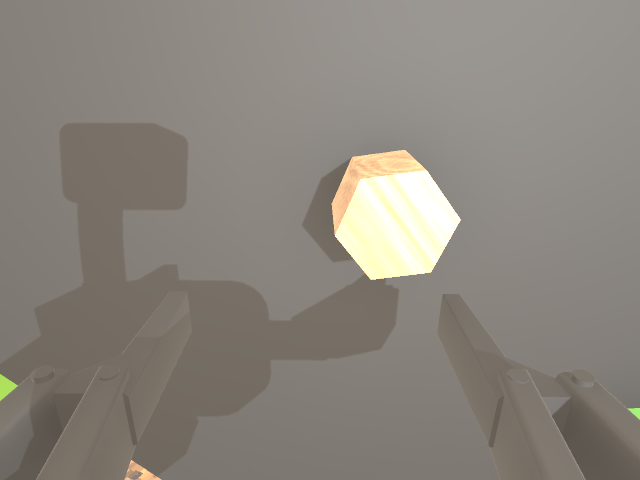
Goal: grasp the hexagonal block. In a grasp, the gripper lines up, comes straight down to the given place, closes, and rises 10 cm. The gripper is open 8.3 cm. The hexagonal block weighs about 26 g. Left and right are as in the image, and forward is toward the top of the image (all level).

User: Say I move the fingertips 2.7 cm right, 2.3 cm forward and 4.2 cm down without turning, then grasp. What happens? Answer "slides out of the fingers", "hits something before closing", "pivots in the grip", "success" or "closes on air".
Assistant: success
